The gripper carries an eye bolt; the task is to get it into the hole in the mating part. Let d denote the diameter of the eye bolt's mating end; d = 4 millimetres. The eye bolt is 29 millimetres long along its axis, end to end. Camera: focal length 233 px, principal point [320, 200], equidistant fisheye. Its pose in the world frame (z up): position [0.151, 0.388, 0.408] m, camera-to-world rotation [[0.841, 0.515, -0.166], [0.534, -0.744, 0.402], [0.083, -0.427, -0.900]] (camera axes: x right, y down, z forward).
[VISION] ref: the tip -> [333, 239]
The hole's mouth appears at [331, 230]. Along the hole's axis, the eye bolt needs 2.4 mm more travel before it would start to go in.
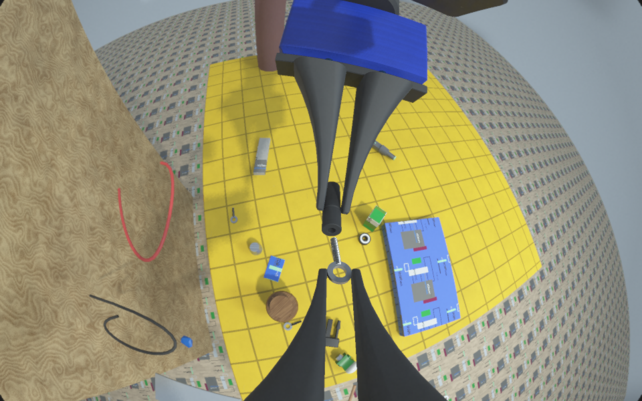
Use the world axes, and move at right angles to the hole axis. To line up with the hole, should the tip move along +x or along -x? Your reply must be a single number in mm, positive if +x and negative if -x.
-2

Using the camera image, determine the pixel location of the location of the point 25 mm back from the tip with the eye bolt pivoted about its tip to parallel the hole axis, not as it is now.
[333, 278]

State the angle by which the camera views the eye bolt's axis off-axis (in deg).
52°

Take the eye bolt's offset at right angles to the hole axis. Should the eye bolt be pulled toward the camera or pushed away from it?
pulled

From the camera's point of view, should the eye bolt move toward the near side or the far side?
Toward the near side.

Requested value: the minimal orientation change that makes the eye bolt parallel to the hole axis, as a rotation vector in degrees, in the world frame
[3, -1, -7]

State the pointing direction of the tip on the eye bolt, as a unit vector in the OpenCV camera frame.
[-0.09, -0.66, 0.74]

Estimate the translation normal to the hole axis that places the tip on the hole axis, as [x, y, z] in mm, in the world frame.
[-2.4, 0.6, 4.4]

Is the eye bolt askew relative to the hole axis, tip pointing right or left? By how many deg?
left, 7°

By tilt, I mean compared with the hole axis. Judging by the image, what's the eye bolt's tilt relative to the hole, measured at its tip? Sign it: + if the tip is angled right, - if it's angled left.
-7°

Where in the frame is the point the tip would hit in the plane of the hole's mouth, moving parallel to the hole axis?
[333, 236]

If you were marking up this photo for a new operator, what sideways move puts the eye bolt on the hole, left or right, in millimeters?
Left, 1 mm

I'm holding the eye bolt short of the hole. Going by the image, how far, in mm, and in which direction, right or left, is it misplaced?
1 mm, right
